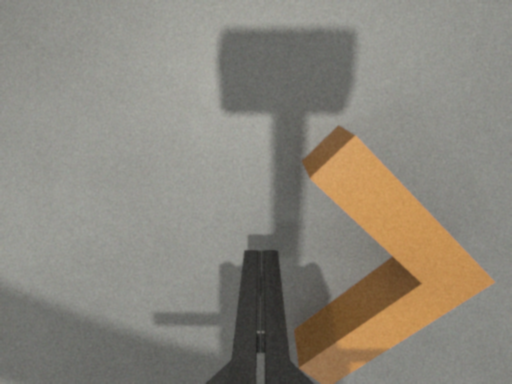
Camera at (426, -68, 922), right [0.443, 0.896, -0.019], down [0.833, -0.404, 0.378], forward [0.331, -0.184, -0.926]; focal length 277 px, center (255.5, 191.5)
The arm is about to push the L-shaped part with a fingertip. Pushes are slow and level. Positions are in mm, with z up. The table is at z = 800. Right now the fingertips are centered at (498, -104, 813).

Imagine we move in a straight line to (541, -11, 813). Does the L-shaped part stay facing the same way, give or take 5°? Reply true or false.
false
